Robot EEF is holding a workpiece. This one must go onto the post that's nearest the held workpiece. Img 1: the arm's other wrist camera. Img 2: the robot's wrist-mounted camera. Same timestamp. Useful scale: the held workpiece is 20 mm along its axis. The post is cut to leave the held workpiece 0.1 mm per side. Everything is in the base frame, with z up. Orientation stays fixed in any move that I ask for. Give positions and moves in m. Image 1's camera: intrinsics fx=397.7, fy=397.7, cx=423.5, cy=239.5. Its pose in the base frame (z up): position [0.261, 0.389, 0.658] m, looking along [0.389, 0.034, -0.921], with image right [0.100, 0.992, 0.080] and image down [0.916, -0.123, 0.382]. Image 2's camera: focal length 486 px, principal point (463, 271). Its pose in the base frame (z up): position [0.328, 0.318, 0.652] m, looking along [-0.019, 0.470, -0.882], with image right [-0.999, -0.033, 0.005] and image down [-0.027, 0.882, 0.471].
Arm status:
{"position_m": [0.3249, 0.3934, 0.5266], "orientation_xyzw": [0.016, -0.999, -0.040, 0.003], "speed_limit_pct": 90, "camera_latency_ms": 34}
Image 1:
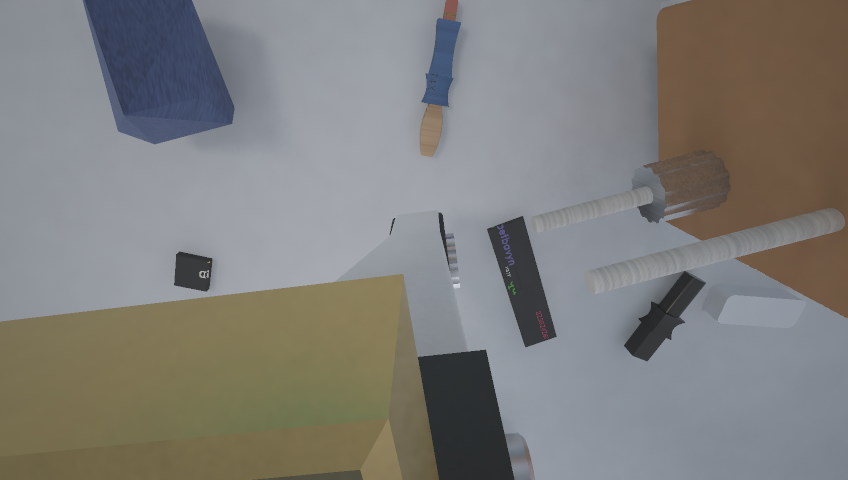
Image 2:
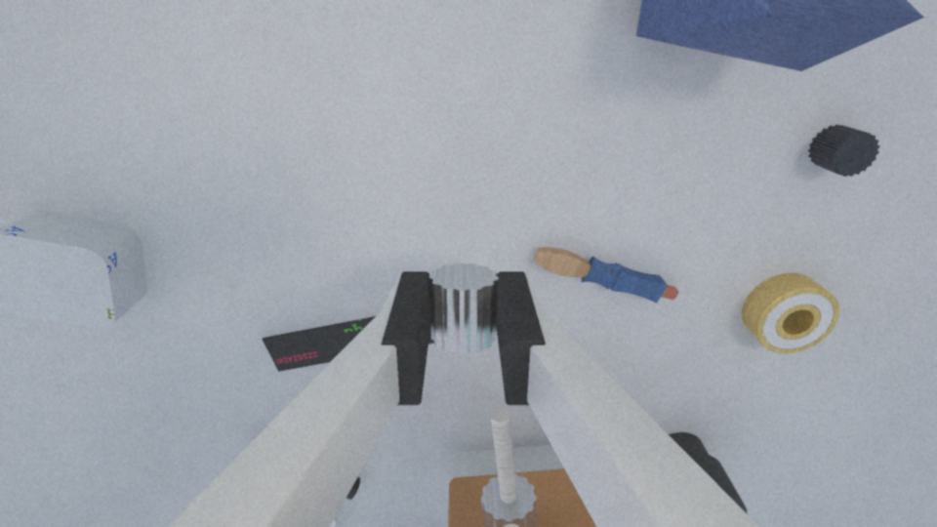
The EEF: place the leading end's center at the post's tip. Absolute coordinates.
[0.3125, 0.4197, 0.5324]
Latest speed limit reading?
90%
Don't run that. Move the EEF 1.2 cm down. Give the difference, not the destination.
[0.0000, 0.0000, -0.0120]
